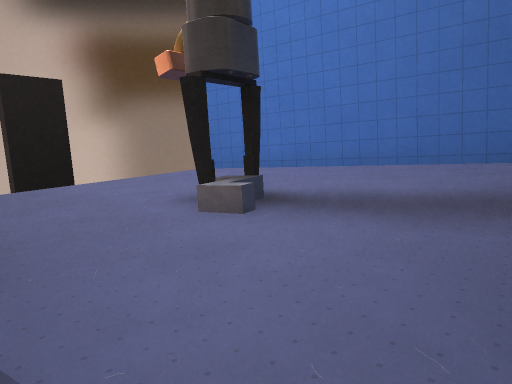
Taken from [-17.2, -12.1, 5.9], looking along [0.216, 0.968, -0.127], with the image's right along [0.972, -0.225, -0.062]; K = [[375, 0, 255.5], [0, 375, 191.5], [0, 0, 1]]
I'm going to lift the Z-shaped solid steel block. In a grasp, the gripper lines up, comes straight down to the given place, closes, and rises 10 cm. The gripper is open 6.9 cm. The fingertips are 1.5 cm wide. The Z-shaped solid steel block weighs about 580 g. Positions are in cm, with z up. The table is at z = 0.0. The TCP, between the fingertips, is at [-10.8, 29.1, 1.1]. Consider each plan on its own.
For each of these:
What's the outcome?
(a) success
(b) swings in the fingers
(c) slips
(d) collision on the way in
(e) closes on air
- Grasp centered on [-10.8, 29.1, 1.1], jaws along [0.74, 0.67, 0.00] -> a
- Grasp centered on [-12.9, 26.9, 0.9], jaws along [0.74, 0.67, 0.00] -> d
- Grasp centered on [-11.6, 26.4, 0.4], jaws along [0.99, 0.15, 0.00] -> d
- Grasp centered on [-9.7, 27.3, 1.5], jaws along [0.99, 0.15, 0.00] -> a
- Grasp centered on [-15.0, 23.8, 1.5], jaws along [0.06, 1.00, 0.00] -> c
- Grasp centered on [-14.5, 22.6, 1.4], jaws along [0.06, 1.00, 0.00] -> c
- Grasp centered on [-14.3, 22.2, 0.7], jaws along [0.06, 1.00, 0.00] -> c
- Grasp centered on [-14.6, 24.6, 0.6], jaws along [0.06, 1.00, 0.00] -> c
